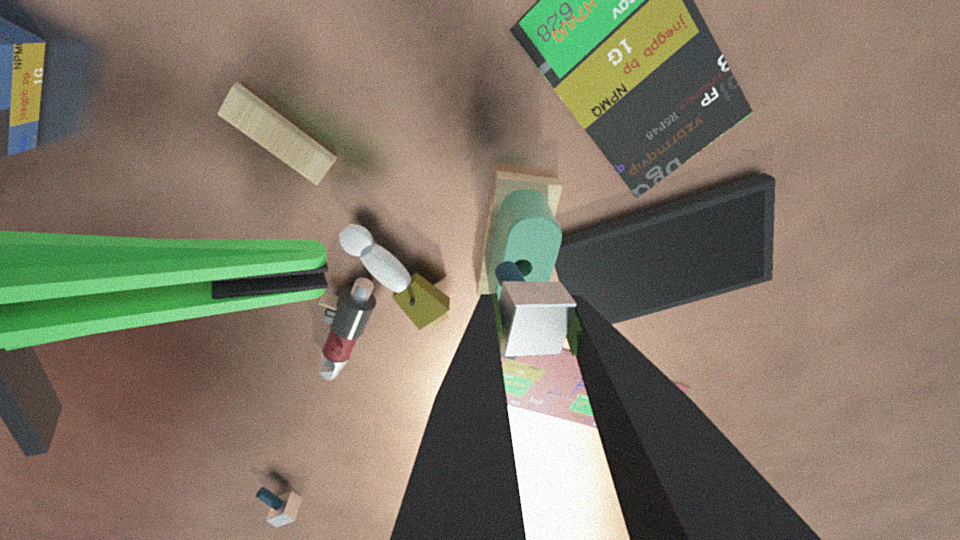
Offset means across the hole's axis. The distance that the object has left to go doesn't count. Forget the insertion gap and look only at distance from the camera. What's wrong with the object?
Too close to the camera.
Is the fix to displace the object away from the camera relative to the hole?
Yes
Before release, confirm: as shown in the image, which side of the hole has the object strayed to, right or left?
Left
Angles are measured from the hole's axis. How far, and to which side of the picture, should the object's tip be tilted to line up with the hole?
11° to the right
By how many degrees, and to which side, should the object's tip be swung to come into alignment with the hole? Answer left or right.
11 degrees, right
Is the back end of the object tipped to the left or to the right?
right
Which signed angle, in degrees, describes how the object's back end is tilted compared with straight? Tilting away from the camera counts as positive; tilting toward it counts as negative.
+3°
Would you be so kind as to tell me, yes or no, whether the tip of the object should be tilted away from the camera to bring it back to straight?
Yes
